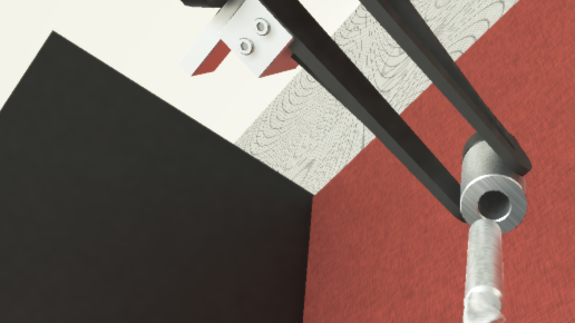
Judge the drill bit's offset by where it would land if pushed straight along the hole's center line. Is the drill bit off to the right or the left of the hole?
It's off to the left.

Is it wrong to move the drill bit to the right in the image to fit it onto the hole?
No

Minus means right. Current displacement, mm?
3.0 mm

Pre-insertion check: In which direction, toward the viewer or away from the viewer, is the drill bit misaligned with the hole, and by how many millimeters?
Away from the viewer, 3.8 mm

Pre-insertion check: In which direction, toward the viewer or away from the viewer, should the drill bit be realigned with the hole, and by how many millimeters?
Toward the viewer, 3.8 mm

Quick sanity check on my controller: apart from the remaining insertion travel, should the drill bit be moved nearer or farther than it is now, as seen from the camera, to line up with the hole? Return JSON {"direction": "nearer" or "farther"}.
{"direction": "nearer"}

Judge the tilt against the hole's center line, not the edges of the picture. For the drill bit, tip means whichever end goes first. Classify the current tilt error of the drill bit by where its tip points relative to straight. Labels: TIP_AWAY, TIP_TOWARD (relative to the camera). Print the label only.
TIP_AWAY

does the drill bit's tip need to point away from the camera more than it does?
no
